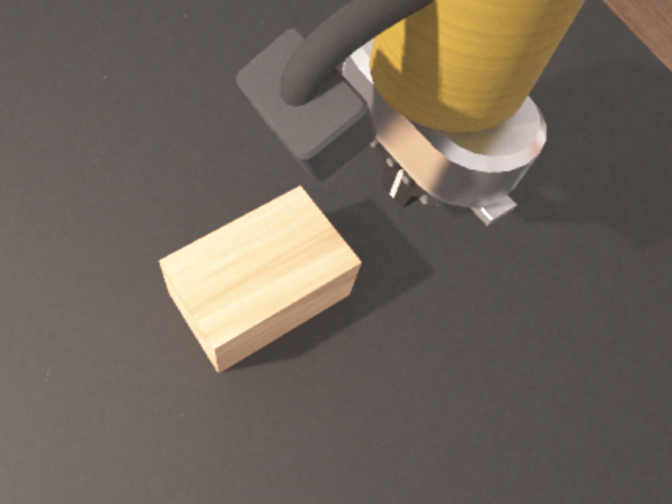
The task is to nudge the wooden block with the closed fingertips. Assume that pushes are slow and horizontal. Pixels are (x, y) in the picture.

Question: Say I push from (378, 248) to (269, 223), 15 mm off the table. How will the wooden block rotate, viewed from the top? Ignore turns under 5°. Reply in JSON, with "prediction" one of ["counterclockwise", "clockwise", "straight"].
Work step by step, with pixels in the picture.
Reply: In the picture, it goes mostly left.
The center of mass is at (259, 278).
The push's line passes above the center of mass.
Pushing left, above the center of mass, turns it counterclockwise.
Answer: {"prediction": "counterclockwise"}
